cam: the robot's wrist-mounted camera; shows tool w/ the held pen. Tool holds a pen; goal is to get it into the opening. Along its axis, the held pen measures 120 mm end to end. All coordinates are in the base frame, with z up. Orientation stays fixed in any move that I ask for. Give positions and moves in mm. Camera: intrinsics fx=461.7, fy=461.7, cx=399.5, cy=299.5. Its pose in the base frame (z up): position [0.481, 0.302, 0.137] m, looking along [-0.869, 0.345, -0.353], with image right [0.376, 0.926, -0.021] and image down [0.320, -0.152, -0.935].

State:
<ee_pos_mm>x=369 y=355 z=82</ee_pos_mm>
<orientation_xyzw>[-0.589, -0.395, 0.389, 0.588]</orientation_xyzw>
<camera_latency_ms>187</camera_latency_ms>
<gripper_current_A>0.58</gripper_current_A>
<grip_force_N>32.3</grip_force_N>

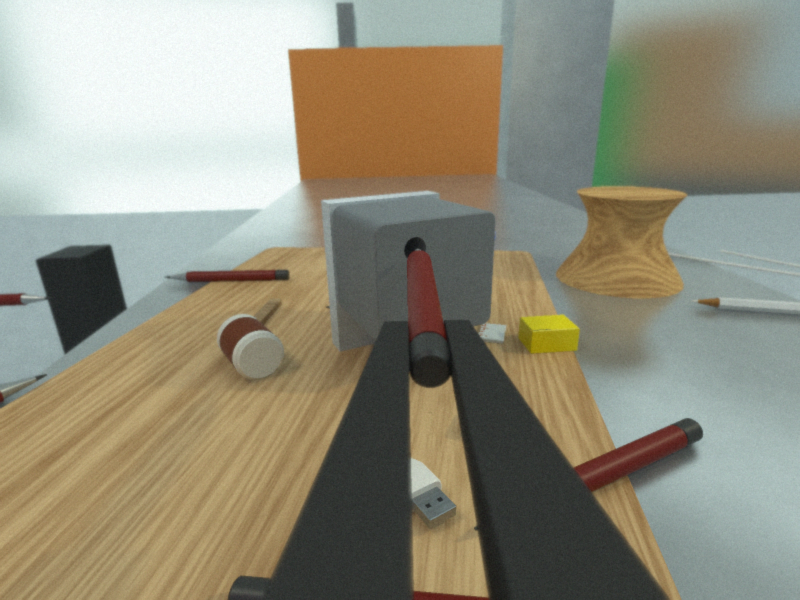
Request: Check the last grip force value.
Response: 32.3 N
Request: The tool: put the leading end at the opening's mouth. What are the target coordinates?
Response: x=363 y=356 z=80
